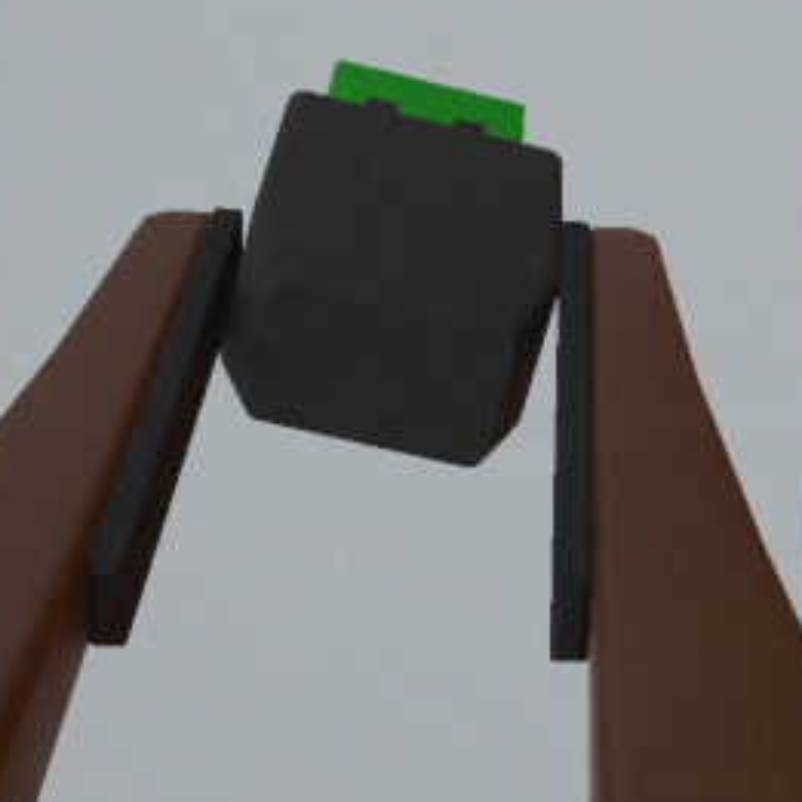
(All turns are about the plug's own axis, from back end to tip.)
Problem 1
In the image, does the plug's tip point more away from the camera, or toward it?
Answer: Away
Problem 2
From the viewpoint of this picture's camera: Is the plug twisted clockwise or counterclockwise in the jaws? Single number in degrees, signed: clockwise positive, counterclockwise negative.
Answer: 13
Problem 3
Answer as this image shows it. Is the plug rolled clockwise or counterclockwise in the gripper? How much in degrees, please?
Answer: 13° clockwise
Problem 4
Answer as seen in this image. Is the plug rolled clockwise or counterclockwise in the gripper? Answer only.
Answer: Clockwise
